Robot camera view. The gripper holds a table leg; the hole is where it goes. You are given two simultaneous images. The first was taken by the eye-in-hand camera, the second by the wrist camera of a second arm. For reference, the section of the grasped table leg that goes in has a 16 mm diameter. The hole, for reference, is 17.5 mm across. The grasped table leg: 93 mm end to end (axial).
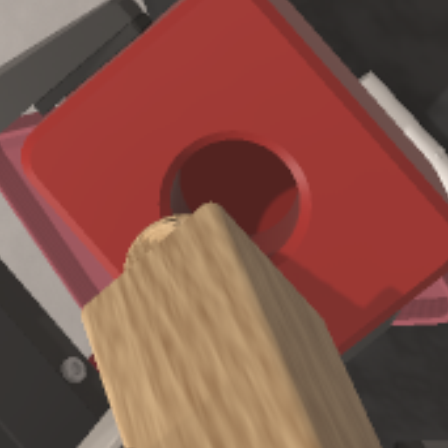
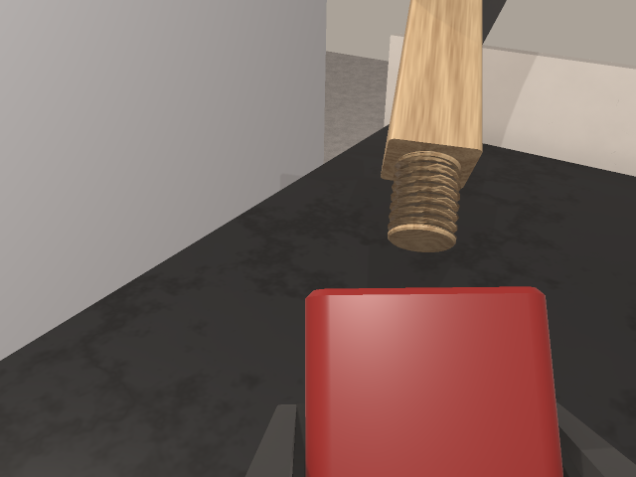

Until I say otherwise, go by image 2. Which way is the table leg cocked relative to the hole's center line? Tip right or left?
Left

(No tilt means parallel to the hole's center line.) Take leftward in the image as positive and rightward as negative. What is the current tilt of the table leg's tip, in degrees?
8°

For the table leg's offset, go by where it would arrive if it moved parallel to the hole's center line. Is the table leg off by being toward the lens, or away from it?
Toward the lens, 8.5 mm.

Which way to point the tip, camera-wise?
Away from the camera.
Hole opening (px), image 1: [234, 204]
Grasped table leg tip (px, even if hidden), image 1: [183, 271]
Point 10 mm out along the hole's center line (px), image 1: [231, 220]
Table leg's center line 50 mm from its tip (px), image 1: [243, 424]
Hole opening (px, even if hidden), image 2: [414, 299]
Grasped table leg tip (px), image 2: [421, 241]
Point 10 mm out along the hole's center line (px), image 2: [412, 258]
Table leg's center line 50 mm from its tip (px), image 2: [437, 57]
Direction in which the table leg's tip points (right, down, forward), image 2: [-0.14, 0.93, -0.33]
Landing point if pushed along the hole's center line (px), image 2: [423, 294]
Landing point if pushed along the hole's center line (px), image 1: [189, 249]
